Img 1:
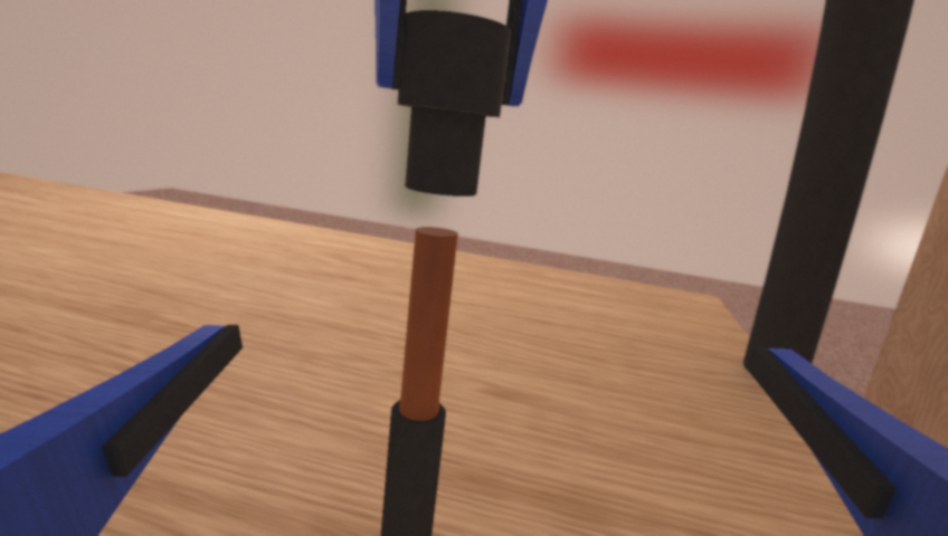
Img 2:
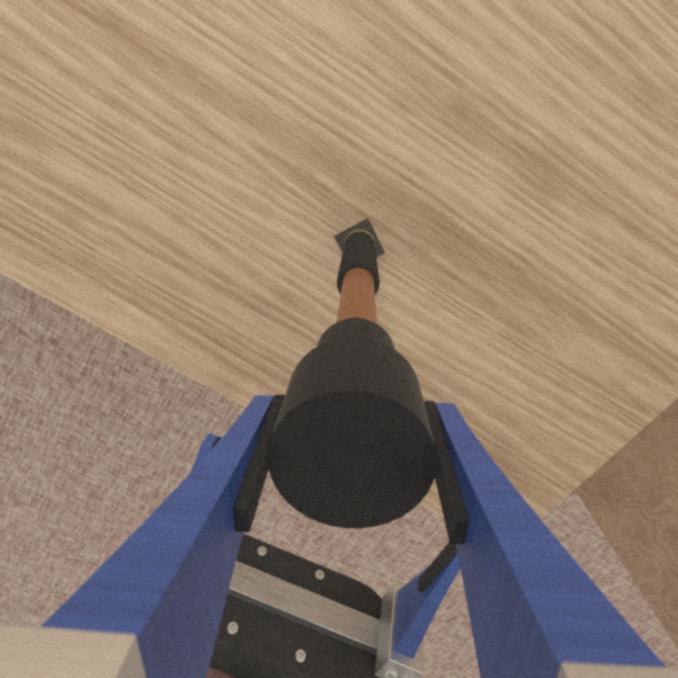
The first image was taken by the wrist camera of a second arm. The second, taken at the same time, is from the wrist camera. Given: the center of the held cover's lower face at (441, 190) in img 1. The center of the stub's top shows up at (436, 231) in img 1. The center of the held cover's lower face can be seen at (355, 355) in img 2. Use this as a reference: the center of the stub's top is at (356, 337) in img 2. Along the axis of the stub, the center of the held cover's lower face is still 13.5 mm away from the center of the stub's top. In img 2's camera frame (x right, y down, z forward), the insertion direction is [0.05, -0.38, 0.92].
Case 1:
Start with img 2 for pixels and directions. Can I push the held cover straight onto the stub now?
Yes. It's lined up and straight, so guide it straight on.
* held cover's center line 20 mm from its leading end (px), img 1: (447, 127)
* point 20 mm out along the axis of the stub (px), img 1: (443, 170)
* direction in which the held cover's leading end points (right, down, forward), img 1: [-0.12, 0.96, 0.26]
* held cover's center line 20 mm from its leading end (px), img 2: (354, 388)
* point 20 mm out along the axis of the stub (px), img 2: (355, 364)
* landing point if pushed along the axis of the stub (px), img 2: (356, 337)
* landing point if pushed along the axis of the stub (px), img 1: (436, 231)

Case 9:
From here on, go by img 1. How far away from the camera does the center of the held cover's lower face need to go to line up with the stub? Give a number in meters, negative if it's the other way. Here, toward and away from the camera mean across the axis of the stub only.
0.0000
